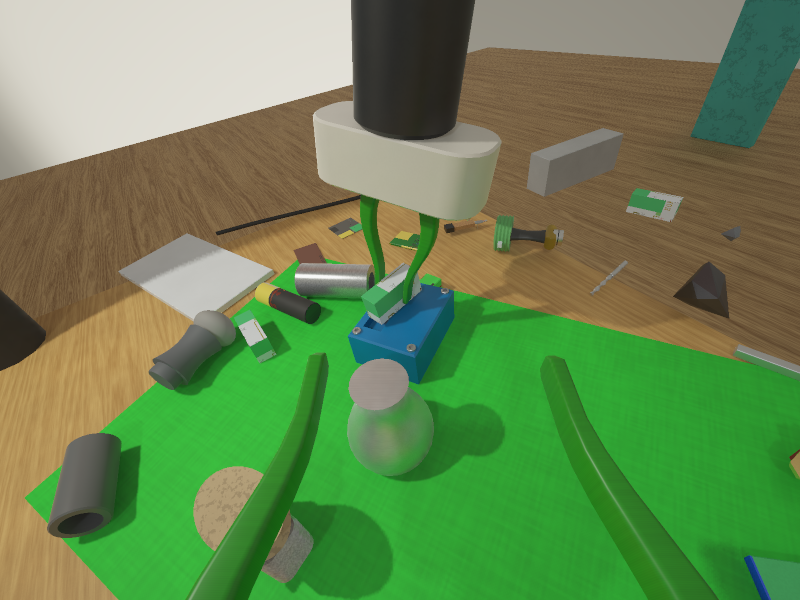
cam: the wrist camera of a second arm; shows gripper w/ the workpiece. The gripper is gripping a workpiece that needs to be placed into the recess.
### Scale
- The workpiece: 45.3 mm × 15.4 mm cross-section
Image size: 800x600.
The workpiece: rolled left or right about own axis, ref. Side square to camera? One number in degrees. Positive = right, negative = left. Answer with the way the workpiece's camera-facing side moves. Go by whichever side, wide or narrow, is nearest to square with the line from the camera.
32.2
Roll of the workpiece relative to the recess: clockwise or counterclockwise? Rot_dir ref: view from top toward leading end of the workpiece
clockwise
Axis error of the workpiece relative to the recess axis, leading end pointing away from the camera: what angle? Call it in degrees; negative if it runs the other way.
1.1
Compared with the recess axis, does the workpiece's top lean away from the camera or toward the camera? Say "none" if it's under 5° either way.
none
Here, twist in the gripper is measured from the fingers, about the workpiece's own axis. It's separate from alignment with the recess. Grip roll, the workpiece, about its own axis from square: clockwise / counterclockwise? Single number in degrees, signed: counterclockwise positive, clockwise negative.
-16.8
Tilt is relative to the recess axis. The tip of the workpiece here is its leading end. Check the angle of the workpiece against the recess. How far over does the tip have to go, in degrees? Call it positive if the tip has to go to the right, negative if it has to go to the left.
-5.6°
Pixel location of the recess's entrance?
[385, 309]
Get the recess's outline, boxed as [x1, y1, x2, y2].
[363, 289, 407, 331]
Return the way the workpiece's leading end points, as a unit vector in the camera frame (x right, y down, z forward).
[0.21, 0.70, 0.68]
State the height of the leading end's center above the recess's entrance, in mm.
5.3
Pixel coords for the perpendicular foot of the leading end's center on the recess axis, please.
[385, 304]
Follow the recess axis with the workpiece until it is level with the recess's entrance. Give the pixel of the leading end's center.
[396, 308]
